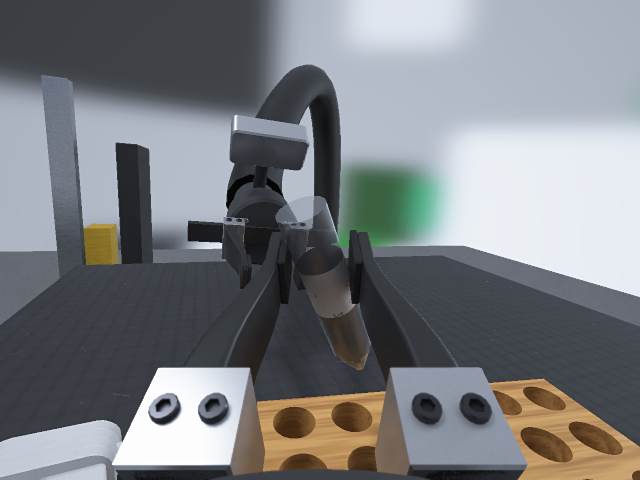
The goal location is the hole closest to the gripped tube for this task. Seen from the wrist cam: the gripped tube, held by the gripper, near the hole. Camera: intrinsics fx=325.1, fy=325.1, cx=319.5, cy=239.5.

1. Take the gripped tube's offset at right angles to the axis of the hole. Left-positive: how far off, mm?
-1 mm
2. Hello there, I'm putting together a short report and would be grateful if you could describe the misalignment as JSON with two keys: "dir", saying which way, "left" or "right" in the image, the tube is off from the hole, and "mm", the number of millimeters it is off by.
{"dir": "right", "mm": 1}
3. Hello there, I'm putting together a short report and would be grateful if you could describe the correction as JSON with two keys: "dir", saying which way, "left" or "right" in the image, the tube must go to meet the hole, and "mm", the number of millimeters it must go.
{"dir": "left", "mm": 1}
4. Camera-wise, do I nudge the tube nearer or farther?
farther
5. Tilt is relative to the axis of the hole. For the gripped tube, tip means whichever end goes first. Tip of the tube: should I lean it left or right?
Left.
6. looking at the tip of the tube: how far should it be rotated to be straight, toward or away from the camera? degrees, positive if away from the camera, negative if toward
-25°
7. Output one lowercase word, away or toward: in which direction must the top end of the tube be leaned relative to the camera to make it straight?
away
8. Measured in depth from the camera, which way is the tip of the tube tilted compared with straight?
Away from the camera
